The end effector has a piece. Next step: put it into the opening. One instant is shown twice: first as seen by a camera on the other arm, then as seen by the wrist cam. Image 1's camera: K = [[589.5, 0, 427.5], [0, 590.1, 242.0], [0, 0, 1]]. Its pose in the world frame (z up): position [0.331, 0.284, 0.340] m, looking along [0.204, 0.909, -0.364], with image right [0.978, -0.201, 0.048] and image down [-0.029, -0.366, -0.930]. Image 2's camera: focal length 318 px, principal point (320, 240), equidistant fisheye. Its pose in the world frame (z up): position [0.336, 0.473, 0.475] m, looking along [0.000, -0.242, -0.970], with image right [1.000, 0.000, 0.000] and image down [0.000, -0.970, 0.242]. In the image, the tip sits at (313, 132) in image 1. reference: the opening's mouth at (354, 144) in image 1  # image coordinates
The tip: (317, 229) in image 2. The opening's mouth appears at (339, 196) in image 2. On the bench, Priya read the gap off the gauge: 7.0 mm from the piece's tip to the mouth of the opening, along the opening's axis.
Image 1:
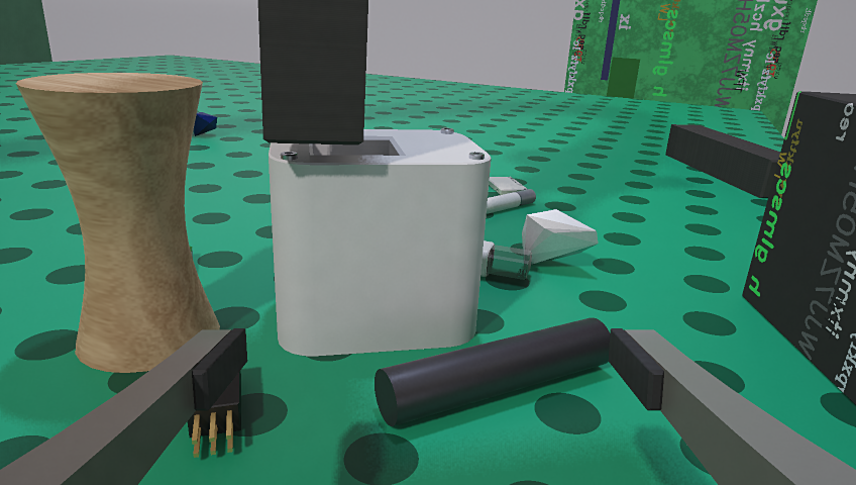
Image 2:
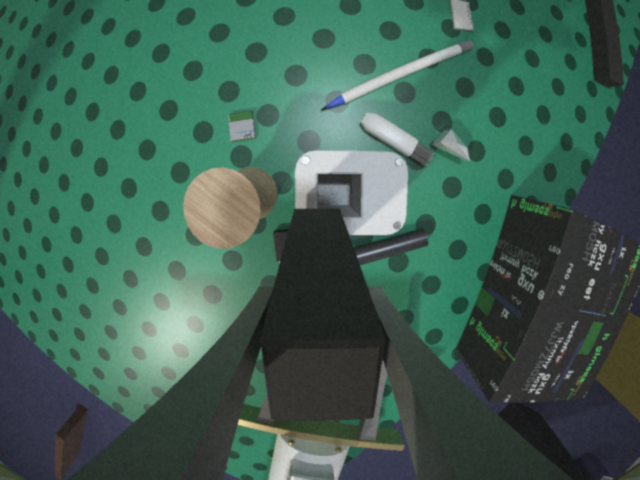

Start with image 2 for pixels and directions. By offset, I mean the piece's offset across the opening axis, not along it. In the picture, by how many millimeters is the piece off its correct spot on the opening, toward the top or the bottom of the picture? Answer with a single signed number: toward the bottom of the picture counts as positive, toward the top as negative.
+17.2 mm

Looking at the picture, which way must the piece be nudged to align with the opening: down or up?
Up

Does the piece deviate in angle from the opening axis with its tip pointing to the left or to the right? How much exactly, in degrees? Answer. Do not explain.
Left, 1°

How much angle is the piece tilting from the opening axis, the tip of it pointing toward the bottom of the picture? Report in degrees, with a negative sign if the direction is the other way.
-4

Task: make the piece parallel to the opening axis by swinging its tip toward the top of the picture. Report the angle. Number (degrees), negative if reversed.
-4

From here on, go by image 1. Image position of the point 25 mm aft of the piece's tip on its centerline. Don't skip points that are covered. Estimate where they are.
(312, 29)

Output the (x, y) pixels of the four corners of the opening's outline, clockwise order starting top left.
(311, 136), (389, 136), (401, 154), (313, 154)

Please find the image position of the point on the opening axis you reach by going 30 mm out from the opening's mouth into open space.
(354, 36)

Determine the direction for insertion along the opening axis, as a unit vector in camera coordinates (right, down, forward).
[-0.05, 0.93, 0.36]

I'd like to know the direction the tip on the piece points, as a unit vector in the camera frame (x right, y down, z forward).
[-0.08, 0.90, 0.42]

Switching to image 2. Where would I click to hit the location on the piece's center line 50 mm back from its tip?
(318, 266)

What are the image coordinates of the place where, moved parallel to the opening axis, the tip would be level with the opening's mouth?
(317, 227)

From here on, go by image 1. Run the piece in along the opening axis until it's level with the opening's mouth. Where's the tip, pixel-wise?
(313, 159)

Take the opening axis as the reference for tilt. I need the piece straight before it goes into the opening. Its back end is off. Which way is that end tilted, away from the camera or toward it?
Toward the camera.

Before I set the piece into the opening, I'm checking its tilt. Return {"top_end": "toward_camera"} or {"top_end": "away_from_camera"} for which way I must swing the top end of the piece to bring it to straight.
{"top_end": "away_from_camera"}

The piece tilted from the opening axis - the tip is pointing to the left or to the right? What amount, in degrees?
Left, 1°

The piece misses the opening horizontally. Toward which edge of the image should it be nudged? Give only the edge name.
right

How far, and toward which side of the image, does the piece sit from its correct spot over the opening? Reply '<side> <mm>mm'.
left 11.1mm
